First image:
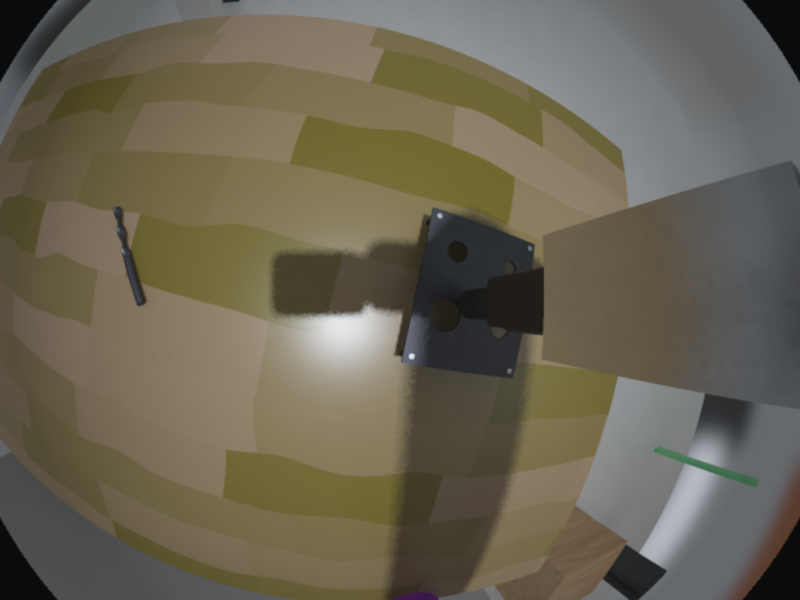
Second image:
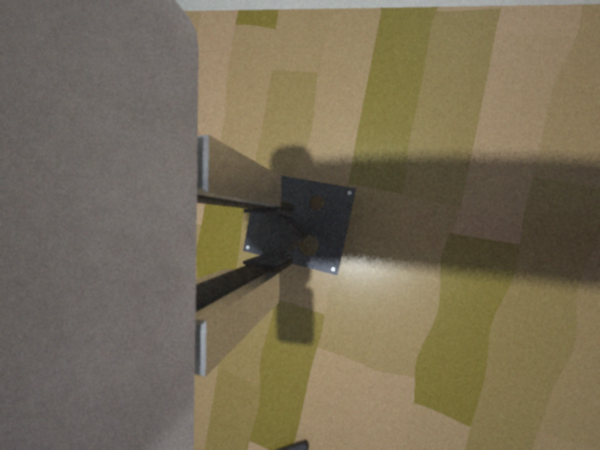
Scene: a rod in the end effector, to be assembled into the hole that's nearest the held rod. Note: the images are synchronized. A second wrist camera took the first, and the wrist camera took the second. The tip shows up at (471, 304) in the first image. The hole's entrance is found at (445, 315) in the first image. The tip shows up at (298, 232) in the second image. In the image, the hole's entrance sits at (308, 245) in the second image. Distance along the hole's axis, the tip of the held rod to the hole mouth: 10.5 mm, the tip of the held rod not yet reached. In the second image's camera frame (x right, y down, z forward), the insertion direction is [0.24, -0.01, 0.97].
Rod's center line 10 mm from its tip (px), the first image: (478, 304)
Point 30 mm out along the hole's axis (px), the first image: (465, 317)
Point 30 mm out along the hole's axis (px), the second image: (301, 248)
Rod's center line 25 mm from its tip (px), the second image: (291, 233)
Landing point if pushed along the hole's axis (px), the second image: (300, 232)
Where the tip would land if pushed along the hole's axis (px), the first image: (464, 304)

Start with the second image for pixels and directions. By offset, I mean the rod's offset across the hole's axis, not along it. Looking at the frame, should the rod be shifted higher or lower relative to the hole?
Lower

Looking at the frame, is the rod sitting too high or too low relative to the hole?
Too high

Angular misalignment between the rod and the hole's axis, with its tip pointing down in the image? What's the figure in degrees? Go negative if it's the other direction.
1
